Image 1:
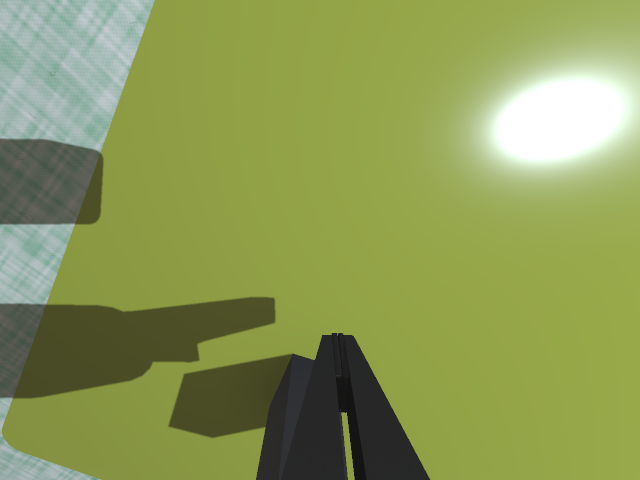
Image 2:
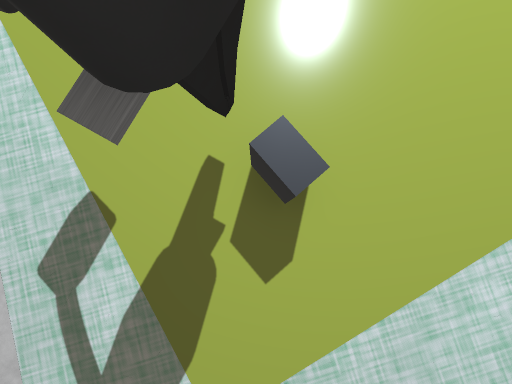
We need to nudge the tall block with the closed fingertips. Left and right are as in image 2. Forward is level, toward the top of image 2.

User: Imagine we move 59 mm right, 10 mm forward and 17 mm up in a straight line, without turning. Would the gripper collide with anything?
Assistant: No
